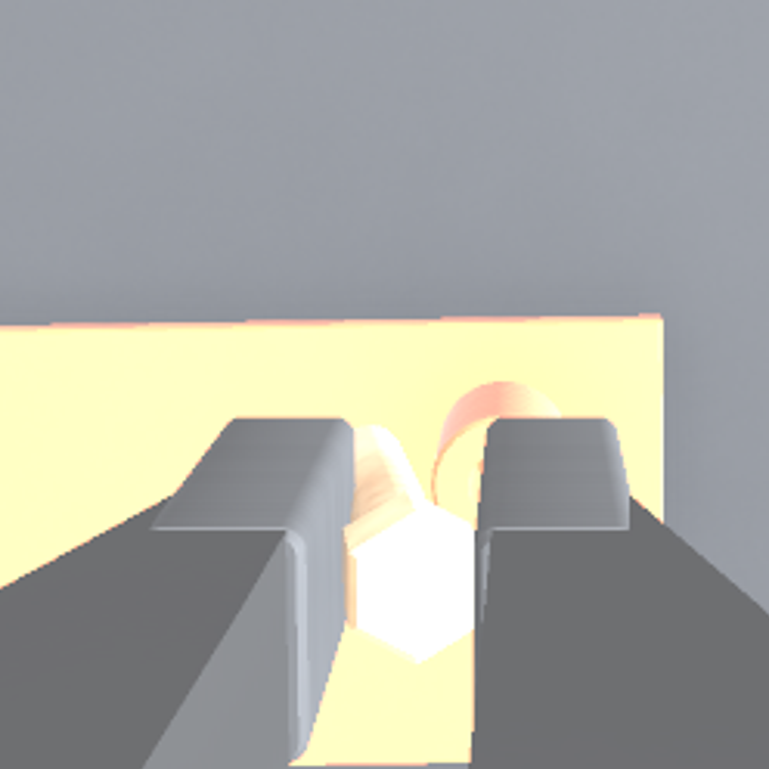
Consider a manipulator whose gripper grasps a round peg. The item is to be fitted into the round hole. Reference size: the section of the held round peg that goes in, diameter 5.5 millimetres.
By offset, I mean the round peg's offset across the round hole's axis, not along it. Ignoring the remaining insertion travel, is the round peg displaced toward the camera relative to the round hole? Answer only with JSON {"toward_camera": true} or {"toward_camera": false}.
{"toward_camera": true}
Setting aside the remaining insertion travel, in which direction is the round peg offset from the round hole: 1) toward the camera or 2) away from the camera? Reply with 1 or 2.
1
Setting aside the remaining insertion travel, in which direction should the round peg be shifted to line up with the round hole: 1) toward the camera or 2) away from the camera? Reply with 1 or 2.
2
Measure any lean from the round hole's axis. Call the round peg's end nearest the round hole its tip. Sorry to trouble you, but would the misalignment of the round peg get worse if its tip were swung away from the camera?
Yes
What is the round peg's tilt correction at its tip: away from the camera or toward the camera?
The tip needs 6° toward the camera.
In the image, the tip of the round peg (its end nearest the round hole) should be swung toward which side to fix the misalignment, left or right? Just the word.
right
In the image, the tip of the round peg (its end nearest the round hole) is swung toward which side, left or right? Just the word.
left
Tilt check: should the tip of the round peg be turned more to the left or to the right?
right
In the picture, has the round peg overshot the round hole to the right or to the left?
It has overshot to the left.
